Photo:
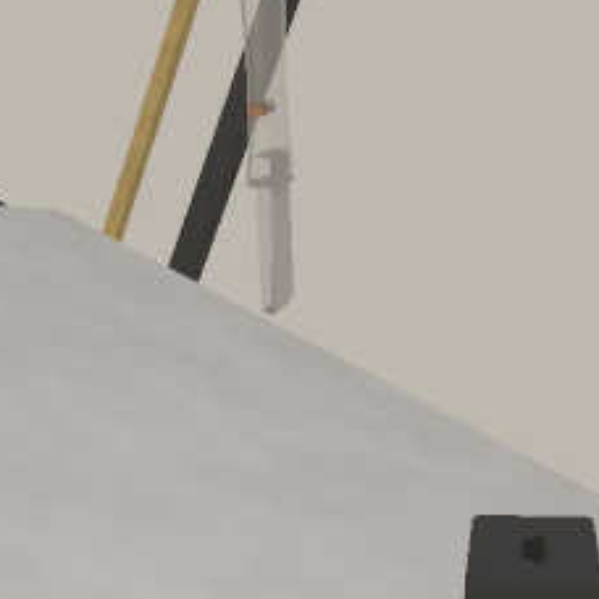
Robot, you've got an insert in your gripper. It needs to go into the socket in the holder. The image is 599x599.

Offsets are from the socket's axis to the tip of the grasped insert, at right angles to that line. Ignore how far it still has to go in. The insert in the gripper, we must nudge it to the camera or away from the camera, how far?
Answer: To the camera, 13.0 mm.
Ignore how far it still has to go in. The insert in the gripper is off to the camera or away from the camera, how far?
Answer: Away from the camera, 13.0 mm.
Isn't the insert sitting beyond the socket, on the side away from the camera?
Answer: Yes
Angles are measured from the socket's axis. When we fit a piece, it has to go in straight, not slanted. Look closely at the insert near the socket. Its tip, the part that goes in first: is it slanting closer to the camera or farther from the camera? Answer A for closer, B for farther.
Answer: B
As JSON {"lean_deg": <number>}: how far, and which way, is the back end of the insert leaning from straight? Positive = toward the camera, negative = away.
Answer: {"lean_deg": 5}
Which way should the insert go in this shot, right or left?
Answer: It should go right.
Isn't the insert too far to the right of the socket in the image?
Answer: No
